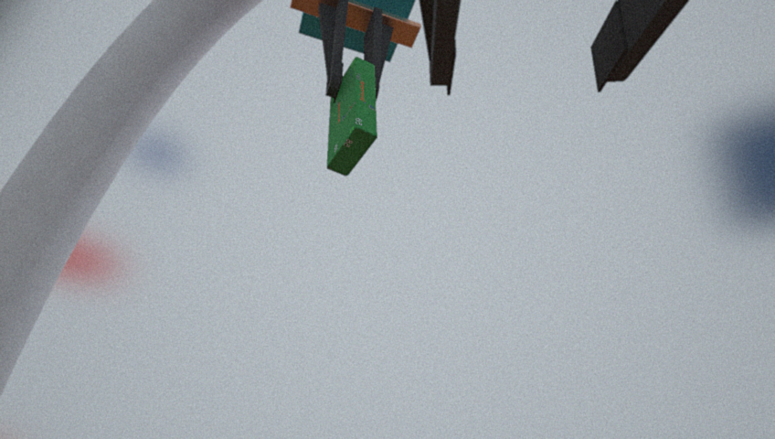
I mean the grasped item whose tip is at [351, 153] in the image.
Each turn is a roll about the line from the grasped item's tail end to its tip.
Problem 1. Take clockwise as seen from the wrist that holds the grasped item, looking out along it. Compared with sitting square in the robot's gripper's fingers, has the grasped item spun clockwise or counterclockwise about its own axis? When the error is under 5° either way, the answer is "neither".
counterclockwise

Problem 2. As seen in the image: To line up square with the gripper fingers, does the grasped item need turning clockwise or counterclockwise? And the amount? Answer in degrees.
counterclockwise, 12°

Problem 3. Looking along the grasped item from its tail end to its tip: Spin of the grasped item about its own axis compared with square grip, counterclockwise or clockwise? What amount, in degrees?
counterclockwise, 12°
